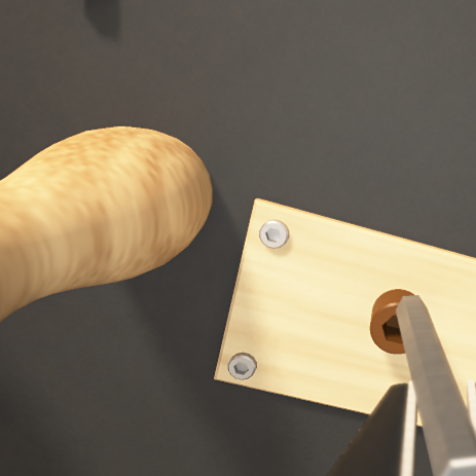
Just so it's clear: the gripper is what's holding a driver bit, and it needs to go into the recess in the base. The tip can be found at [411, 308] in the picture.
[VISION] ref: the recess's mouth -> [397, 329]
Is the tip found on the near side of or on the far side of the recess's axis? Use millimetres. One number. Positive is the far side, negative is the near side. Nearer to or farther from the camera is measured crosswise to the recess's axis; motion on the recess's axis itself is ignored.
-4.7
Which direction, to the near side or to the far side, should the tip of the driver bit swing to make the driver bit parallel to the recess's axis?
near side
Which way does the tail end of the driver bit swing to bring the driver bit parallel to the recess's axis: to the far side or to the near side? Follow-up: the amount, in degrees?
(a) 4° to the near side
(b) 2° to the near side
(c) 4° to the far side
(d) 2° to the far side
d
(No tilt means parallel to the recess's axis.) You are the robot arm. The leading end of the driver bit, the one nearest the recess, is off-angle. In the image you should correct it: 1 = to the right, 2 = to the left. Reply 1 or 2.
1
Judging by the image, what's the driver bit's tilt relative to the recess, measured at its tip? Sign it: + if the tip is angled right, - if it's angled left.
-5°
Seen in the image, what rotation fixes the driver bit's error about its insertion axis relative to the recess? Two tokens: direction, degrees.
clockwise 18
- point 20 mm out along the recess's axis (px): [397, 378]
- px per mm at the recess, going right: 5.0
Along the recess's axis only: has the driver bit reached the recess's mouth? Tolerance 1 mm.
yes
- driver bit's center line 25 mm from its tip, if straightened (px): [414, 367]
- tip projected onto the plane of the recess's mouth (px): [411, 307]
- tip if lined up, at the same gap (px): [397, 330]
